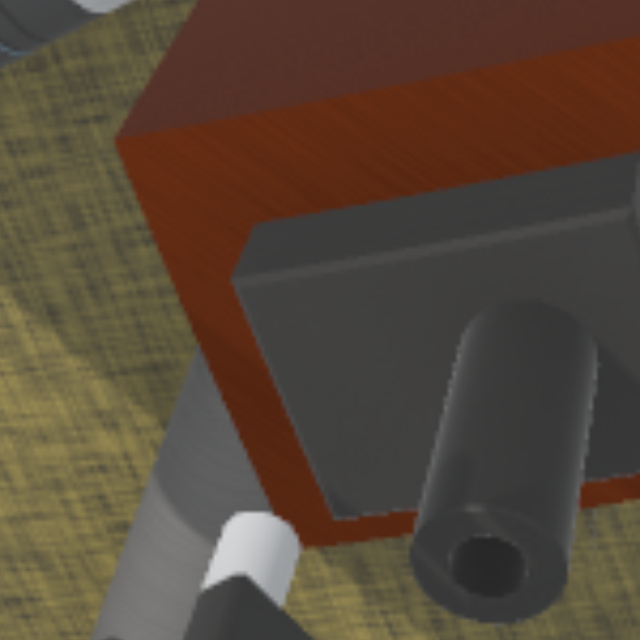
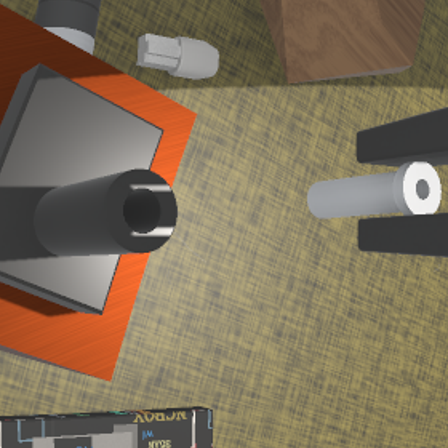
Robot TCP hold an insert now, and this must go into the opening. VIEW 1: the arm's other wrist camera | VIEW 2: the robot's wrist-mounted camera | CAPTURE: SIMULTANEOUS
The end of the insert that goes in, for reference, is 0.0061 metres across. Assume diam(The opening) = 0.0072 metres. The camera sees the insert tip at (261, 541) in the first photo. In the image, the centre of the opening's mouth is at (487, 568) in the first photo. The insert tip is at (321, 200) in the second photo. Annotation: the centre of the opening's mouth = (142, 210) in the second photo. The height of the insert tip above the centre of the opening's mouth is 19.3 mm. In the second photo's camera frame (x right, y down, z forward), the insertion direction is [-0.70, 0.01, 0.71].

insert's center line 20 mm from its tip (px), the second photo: (411, 190)
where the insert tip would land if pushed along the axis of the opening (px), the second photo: (252, 207)
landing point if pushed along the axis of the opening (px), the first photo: (309, 400)
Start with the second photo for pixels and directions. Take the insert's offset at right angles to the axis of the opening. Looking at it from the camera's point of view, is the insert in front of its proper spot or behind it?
behind
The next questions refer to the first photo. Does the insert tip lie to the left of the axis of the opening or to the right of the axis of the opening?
left
